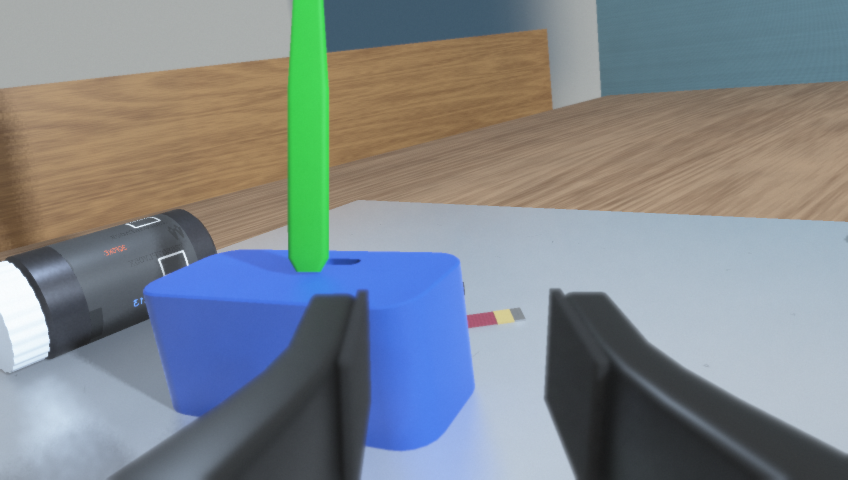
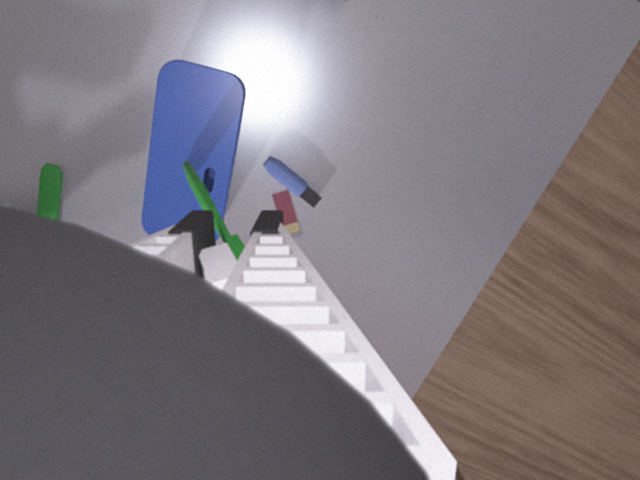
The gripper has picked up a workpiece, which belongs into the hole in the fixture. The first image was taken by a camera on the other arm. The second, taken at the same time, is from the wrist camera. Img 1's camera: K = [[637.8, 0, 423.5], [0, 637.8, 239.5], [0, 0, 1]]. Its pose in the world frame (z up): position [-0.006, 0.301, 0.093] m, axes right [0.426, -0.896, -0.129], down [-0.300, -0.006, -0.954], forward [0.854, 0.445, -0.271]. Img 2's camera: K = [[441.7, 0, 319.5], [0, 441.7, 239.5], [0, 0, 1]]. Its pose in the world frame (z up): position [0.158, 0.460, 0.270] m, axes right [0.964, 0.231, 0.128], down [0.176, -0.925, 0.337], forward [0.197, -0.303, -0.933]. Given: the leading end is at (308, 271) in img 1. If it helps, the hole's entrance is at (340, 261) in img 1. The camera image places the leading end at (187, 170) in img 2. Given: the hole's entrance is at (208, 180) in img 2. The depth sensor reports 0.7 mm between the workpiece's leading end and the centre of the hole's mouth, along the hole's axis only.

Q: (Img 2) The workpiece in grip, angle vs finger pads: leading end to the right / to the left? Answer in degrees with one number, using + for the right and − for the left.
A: -23
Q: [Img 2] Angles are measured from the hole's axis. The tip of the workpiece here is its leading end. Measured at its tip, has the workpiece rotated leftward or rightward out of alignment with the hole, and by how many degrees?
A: Leftward, 16°
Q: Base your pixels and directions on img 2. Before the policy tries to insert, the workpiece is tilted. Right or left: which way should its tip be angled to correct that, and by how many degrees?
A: Right, 16 degrees
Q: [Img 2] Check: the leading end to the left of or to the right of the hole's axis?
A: left
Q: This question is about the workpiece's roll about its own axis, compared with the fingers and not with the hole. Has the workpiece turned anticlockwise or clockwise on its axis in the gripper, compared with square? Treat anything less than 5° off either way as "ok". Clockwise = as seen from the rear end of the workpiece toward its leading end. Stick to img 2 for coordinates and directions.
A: anticlockwise
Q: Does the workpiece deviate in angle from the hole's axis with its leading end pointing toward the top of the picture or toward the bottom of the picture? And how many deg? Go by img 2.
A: 4° up
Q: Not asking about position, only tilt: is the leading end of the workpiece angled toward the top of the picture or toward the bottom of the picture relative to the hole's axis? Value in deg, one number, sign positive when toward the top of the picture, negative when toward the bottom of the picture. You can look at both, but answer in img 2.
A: +4
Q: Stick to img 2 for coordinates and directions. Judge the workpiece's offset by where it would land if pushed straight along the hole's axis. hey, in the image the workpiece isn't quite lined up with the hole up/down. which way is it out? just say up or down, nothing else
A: up
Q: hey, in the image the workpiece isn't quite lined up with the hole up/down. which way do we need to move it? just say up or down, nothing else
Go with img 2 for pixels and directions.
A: down
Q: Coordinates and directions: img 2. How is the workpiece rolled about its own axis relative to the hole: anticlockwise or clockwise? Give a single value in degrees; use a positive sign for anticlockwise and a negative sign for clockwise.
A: +22
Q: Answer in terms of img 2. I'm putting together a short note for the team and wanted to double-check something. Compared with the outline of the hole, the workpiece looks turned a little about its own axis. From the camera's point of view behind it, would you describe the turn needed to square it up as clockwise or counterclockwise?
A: Clockwise
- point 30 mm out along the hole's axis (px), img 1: (322, 161)
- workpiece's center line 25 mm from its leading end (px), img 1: (308, 182)
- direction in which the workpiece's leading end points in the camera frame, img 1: [0.00, 1.00, 0.02]
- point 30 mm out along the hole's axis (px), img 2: (201, 194)
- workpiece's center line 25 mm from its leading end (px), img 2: (195, 183)
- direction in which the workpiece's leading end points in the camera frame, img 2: [-0.39, -0.38, 0.84]
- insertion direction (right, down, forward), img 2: [-0.13, -0.34, 0.93]
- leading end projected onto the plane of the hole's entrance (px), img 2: (187, 169)
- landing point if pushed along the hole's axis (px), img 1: (308, 274)
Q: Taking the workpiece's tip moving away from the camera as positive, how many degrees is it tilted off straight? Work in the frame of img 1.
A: -13°
